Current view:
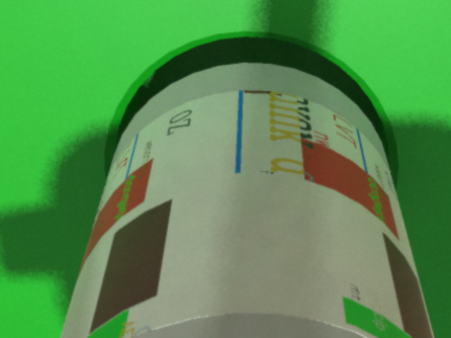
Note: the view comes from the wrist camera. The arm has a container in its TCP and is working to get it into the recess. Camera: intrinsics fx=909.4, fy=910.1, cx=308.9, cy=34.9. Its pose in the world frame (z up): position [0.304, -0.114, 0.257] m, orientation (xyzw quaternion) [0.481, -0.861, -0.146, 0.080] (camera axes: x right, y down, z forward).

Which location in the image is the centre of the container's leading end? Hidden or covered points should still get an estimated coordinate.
(251, 185)
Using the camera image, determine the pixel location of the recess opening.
(251, 170)
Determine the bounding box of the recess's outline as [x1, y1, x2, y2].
[113, 40, 388, 287]
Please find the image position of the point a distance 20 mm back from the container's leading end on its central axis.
(250, 235)
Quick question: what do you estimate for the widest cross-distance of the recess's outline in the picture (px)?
277
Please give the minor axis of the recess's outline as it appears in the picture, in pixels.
247
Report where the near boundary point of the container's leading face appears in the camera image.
(267, 68)
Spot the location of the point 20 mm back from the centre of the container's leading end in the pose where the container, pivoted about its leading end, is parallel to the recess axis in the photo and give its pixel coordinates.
(245, 231)
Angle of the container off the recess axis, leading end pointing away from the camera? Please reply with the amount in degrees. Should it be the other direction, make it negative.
-2
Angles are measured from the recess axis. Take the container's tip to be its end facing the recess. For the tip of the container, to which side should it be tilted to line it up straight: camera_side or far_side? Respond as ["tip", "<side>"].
["tip", "far_side"]
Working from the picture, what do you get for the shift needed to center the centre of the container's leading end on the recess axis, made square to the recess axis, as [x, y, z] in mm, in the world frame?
[1.5, -0.8, 0.0]
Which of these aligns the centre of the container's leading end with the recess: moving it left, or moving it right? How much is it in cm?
0.0 cm
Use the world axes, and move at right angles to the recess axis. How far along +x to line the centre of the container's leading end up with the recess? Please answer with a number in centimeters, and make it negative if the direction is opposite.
+0.2
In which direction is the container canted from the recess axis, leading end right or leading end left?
left
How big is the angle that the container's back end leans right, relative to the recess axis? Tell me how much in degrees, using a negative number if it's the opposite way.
+4
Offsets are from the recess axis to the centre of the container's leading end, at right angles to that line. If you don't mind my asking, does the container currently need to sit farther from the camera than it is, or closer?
closer
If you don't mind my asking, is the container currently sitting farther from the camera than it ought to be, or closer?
farther
